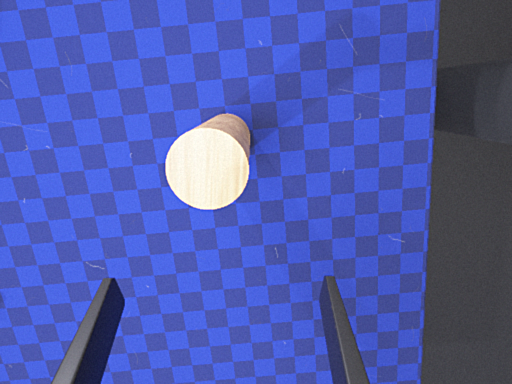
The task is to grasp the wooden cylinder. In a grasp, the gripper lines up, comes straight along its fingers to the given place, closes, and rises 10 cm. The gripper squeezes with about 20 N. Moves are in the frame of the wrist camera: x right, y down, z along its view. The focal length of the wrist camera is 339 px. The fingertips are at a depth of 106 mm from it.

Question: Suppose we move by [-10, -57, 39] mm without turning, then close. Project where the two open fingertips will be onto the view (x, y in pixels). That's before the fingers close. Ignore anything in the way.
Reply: [133, 128] and [280, 127]

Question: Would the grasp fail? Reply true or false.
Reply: false
